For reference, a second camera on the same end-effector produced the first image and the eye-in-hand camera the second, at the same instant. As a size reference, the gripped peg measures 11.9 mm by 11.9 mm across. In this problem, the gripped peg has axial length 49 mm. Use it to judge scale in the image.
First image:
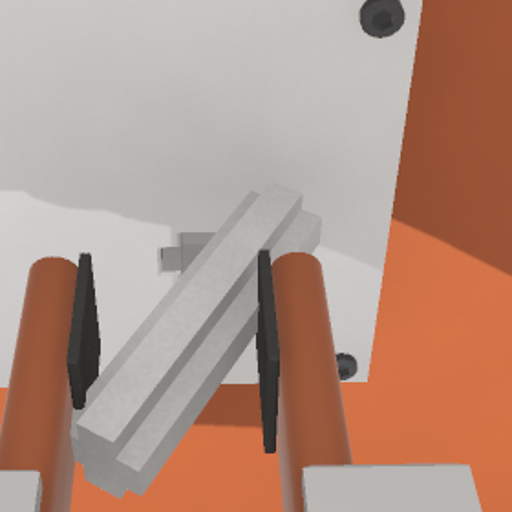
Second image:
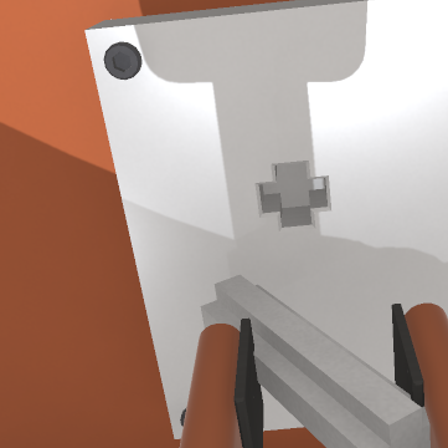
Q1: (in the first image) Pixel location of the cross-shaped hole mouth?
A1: [197, 261]
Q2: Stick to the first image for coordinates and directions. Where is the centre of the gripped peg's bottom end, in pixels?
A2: [285, 216]
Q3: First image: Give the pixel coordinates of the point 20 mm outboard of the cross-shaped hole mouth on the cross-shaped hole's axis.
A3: [199, 354]
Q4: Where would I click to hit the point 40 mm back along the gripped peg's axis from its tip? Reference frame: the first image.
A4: [141, 405]
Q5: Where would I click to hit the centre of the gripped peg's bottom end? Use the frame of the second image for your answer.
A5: [231, 307]
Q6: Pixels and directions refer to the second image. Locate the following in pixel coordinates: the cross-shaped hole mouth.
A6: [293, 197]
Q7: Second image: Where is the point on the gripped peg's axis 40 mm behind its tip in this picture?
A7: [362, 416]
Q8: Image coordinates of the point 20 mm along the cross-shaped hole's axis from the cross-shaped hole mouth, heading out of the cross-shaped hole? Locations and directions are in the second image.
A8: [295, 242]
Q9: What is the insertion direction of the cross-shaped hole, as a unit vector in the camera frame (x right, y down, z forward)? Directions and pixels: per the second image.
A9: [-0.03, -0.40, 0.91]
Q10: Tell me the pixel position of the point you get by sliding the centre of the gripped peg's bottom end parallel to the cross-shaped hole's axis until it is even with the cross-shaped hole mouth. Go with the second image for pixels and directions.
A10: [234, 286]
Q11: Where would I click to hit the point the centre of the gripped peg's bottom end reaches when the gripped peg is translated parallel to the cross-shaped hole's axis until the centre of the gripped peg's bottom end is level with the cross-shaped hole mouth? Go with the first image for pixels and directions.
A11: [281, 181]
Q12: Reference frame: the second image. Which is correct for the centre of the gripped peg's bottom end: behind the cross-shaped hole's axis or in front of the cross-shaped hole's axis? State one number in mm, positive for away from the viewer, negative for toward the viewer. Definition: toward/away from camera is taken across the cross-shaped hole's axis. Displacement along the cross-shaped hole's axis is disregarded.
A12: 20
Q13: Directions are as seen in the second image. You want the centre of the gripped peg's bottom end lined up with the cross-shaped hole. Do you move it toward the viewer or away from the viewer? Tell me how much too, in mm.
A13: Toward, 20 mm
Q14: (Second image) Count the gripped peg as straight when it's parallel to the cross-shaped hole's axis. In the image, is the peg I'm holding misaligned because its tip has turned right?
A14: No
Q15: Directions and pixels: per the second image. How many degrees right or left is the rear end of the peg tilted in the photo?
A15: 31° right.
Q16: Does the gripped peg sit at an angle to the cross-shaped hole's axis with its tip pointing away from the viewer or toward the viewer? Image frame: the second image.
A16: Away
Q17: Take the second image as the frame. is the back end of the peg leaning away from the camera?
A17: no
